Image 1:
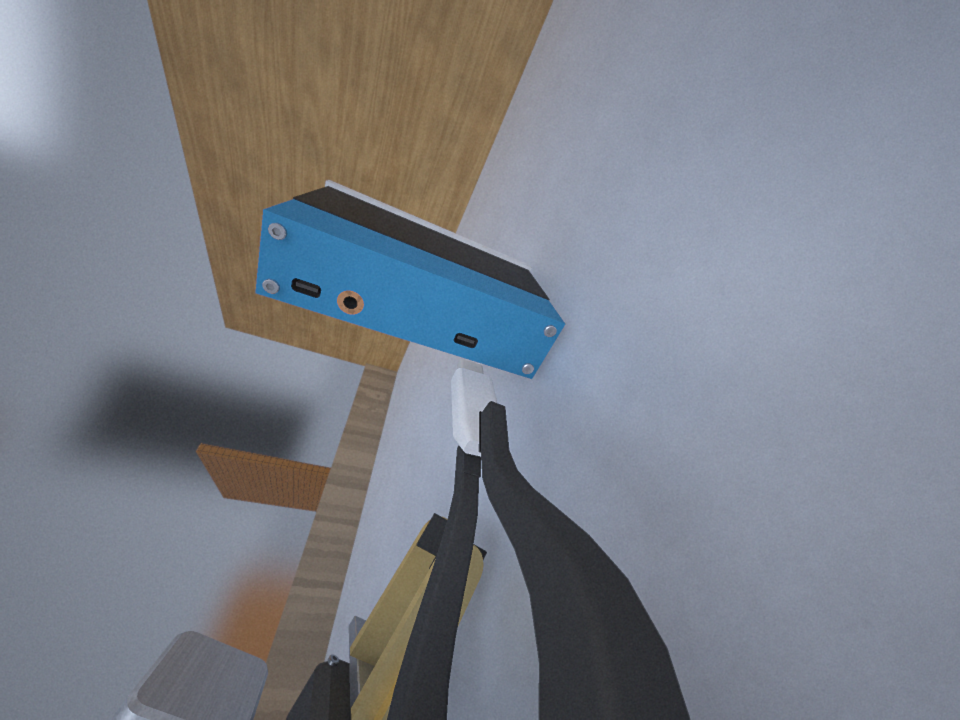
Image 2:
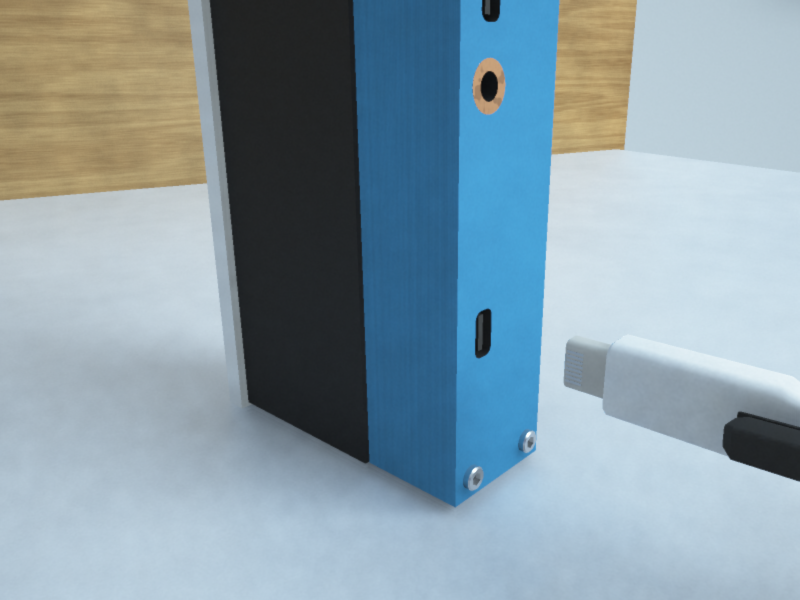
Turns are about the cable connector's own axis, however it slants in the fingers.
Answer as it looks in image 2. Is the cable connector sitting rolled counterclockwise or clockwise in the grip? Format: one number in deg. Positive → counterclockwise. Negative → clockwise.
3

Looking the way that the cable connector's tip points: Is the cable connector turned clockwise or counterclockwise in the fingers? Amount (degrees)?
3 degrees counterclockwise
